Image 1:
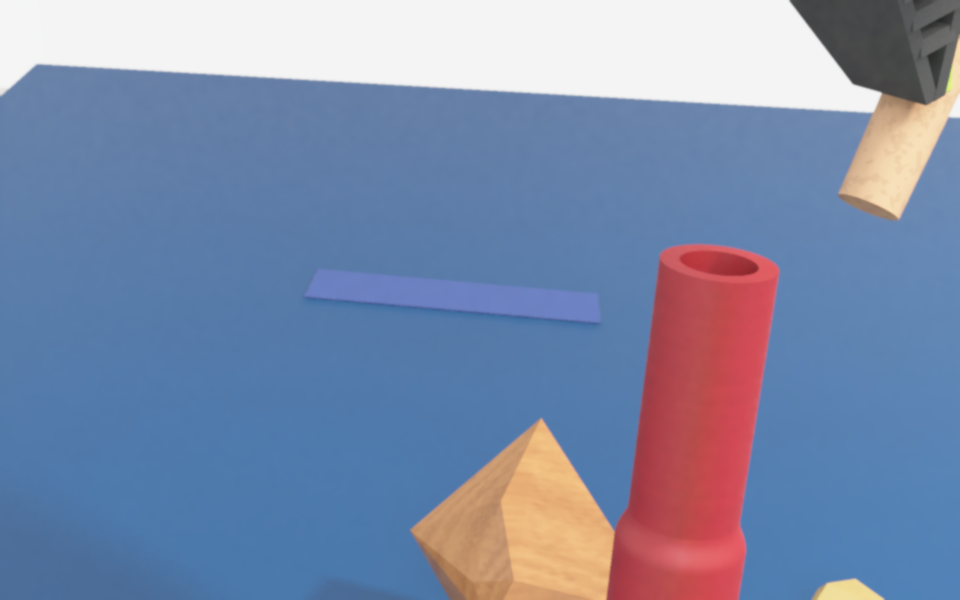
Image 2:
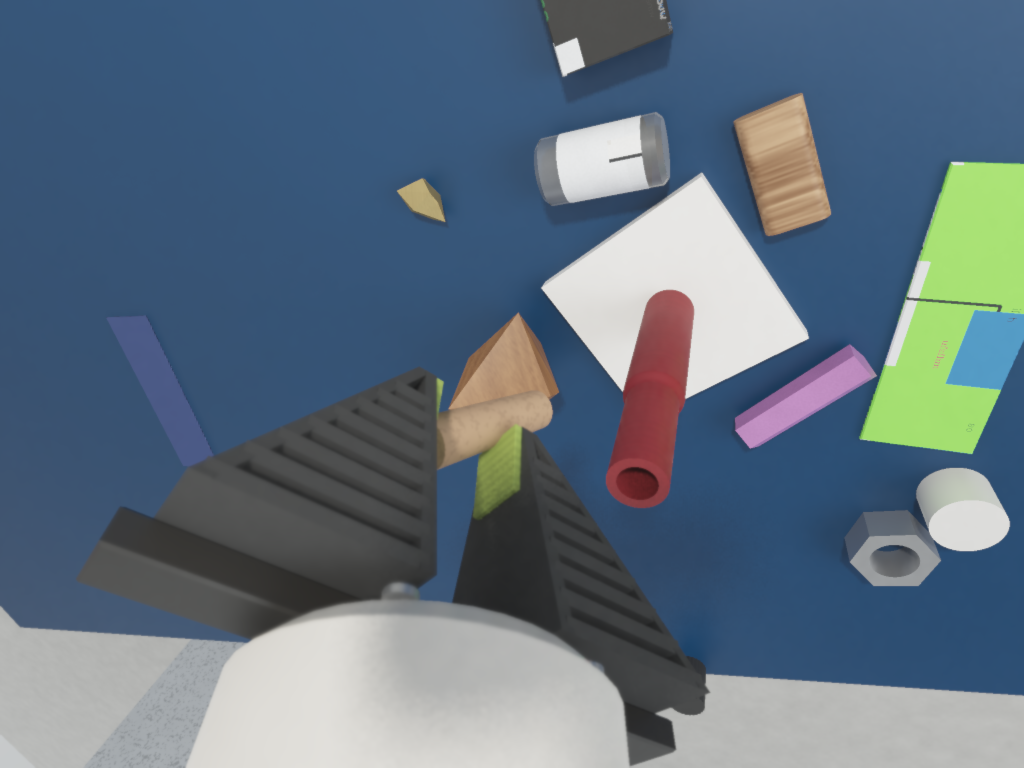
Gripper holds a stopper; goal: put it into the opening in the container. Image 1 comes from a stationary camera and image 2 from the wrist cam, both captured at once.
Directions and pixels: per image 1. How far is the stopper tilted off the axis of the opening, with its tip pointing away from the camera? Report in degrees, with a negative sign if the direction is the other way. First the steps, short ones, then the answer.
If it were straight, the stopper would be seen about 76° from end-on
It's seen about 100° from end-on
Its back end leans 100 - 76 = 24° farther from the camera, so its tip points closer to the camera
Final answer: -24
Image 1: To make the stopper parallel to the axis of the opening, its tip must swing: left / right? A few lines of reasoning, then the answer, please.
Tip at [868, 207]
10 mm back along its center line: [893, 151]
If it were straight, that would be at [878, 147]
The difference has a component of 16.5 px right
At about 6.37 px/mm, that's 16.5 / 6.37 = 2.6 mm
Its back end leans asin(2.6 / 10) = 15° that way, so its tip points left
Final answer: right
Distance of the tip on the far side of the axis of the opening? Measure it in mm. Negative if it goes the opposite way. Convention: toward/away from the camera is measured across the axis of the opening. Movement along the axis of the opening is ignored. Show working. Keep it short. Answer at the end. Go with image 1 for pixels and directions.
Image 1: tip at [868, 207], opening at [719, 263]
Image 2: tip at [536, 409], opening at [637, 483]
Let g be the gap along the axis, d the offset away from image 1's camera, and s the offset to the right in image 1
s ≈ 21.0 mm
In image 1 it looks 12.3 mm out along the axis: 0.95 g + 0.3 d - 0.02 s = 12.3
In image 2 it looks -29.4 mm across the axis (right is positive): -1.0 d = -29.4
Solving: g = 4.1 mm, d = 29.4 mm
Final answer: 29.4
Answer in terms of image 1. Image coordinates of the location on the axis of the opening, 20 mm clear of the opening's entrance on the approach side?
[737, 131]
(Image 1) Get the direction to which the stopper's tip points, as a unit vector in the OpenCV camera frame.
[-0.42, 0.91, -0.01]
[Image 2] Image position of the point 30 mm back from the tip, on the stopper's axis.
[459, 433]
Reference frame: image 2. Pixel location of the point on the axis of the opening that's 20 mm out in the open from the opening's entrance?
[627, 533]
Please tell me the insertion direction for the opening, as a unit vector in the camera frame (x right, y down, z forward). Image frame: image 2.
[0.28, -0.51, 0.81]
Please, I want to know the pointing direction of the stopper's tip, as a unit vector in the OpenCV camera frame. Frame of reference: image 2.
[0.62, -0.16, 0.77]
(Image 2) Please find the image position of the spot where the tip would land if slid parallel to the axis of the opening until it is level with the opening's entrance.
[539, 401]
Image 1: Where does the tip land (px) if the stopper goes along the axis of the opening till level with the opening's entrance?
[863, 230]
